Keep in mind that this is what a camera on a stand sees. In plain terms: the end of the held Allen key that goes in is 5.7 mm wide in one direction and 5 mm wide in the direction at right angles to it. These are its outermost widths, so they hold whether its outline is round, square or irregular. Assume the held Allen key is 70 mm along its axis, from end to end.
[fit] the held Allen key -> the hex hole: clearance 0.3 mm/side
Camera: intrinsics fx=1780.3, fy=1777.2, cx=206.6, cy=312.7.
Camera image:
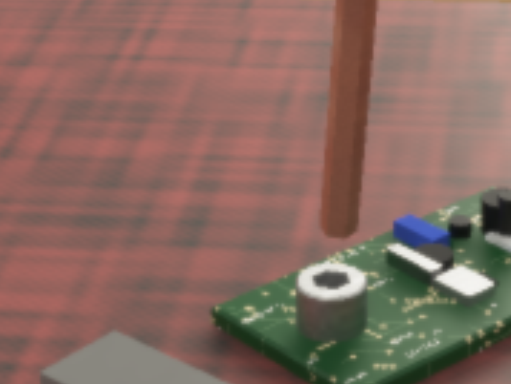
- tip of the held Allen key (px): [338, 230]
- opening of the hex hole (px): [331, 279]
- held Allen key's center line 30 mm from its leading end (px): [352, 54]
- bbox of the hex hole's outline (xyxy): [311, 270, 350, 289]
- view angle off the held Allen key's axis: 54.4°
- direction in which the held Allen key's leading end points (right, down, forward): [-0.02, 0.78, 0.62]
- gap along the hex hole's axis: 9.3 mm
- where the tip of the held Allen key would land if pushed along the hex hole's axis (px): [338, 284]
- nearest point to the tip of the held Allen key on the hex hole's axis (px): [330, 226]

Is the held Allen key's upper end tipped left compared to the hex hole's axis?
no

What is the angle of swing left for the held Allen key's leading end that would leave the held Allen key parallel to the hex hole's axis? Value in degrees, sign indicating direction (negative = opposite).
-3.8

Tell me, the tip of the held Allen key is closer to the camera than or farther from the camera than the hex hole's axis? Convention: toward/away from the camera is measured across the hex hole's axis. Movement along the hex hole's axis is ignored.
closer

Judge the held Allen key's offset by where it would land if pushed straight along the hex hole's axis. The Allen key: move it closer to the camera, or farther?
Farther

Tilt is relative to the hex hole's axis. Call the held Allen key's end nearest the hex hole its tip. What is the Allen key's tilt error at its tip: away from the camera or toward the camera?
The tip is off by 7.7° away from the camera.

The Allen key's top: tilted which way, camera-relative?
Toward the camera.

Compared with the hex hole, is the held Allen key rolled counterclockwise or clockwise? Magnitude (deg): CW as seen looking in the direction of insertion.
Hard to tell from this view: probably between 5.0° counterclockwise and 40.0° counterclockwise. I'd look again from closer, or from another side.
